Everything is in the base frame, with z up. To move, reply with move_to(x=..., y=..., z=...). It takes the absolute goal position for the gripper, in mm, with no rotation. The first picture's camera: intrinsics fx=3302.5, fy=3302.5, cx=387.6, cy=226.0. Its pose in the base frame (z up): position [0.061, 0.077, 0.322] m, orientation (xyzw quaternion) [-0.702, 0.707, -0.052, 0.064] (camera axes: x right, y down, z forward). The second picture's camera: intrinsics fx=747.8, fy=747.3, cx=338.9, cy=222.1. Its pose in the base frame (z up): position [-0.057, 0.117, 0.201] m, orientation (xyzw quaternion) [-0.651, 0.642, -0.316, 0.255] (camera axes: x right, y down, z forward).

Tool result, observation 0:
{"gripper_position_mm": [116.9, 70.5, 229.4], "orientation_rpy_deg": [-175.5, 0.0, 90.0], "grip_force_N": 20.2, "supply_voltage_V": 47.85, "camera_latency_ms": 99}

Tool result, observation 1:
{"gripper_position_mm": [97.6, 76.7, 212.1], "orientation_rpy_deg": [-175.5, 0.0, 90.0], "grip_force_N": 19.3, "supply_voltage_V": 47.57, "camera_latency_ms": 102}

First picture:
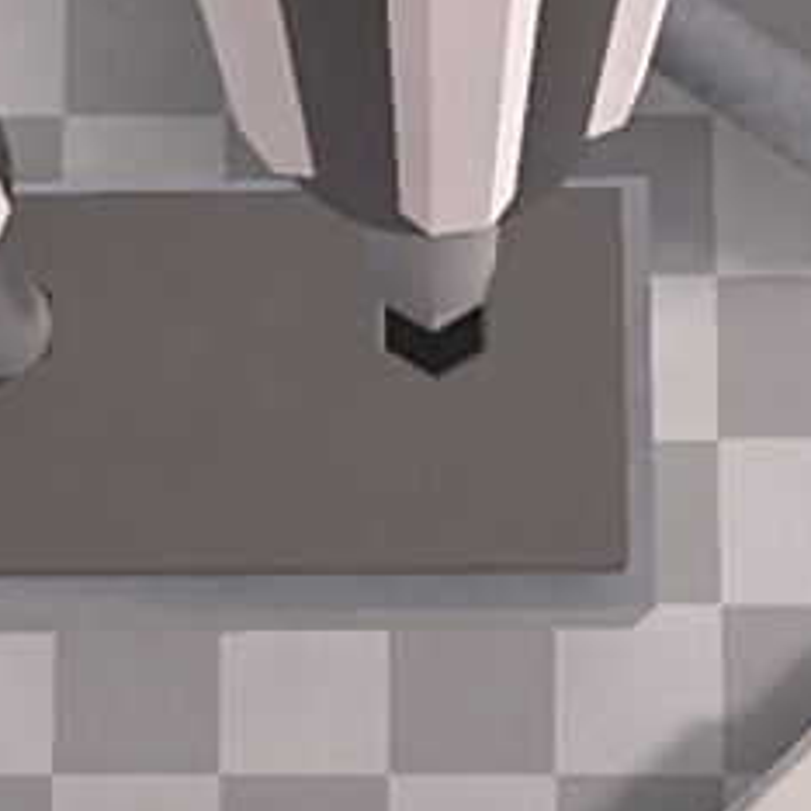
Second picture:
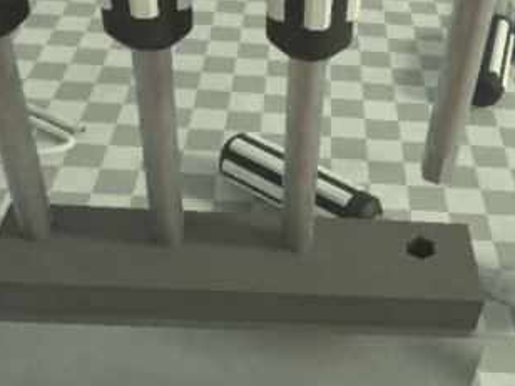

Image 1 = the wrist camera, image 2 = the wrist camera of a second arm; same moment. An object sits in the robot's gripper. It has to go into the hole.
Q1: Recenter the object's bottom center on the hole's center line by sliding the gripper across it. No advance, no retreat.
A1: move_to(x=97.6, y=76.7, z=212.1)
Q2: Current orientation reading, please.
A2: [-175.5, 0.0, 90.0]
